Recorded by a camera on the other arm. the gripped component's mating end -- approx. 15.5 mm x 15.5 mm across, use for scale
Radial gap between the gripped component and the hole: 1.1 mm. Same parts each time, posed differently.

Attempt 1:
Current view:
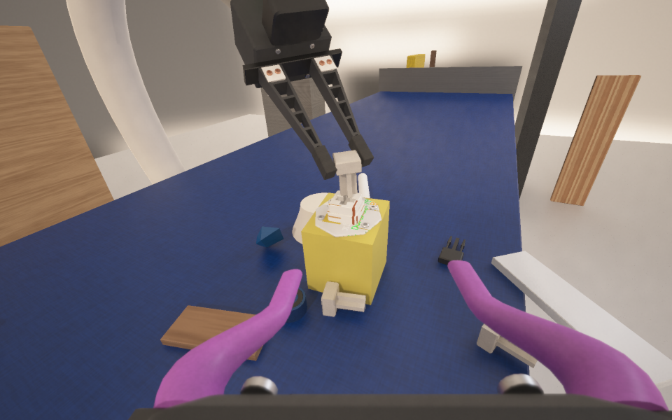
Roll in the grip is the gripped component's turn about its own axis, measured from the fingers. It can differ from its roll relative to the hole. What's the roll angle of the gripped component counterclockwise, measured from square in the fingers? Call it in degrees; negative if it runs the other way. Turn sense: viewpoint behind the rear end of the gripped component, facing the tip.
-21
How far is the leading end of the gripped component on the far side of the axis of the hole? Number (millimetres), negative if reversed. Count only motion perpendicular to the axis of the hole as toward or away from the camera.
+8.4

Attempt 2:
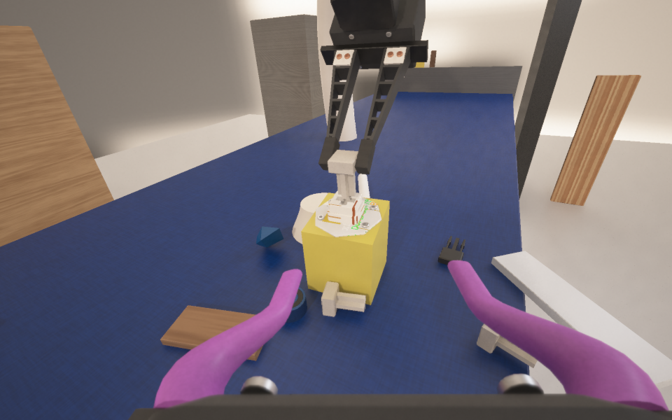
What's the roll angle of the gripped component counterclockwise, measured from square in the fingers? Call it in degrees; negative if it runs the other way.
0
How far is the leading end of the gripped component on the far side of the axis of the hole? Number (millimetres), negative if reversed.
0.0
